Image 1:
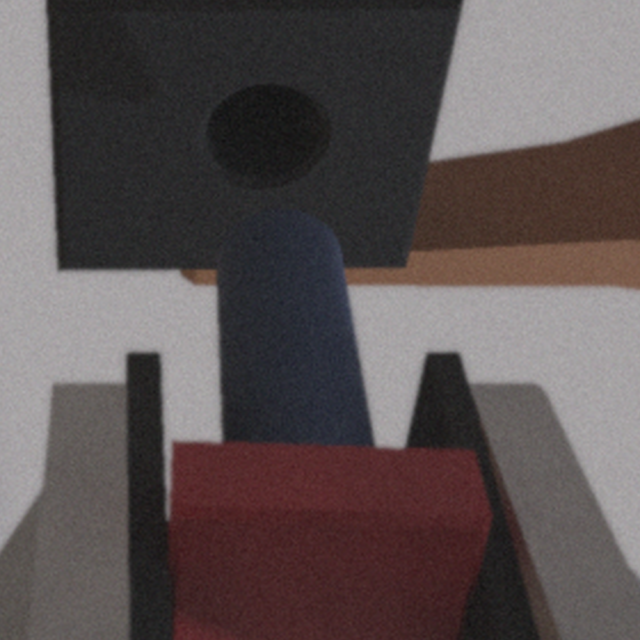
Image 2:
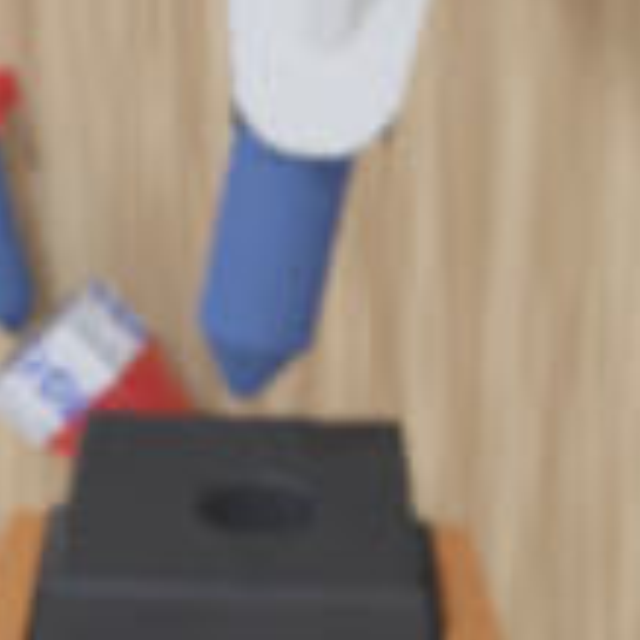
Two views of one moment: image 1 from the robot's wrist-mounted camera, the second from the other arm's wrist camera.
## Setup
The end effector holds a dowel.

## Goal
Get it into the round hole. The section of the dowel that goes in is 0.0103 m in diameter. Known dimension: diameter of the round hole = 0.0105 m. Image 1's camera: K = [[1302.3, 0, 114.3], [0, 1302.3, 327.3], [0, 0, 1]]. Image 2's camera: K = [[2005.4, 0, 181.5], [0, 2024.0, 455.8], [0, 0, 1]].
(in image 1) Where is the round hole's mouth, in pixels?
(264, 137)
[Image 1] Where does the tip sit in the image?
(274, 224)
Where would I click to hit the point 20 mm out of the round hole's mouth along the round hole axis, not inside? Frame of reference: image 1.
(288, 290)
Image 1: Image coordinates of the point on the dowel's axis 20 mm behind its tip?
(289, 366)
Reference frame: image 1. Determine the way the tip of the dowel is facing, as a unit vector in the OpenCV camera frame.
[0.05, -0.58, 0.81]
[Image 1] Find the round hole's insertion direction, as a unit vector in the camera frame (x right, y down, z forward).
[-0.02, -0.71, 0.70]
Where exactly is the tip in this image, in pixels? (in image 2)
(241, 396)
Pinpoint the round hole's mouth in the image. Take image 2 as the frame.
(257, 502)
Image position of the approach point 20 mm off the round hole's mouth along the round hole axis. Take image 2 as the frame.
(266, 283)
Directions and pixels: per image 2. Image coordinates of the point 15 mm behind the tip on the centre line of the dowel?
(277, 226)
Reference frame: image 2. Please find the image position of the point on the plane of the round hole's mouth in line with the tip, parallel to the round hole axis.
(238, 501)
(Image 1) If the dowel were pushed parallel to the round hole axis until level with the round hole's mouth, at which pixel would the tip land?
(263, 152)
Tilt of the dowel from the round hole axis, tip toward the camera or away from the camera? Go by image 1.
Away
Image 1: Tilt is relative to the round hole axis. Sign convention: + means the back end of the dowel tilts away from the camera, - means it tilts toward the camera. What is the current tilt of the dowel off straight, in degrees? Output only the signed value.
-10
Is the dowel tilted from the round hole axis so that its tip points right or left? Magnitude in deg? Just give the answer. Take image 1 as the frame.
1° right
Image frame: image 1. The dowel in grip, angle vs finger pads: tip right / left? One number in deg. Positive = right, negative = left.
3
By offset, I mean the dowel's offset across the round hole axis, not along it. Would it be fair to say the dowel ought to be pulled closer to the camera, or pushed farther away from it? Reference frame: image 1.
pulled
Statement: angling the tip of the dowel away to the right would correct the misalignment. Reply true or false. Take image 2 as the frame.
true
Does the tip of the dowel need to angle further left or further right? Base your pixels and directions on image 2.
Further right
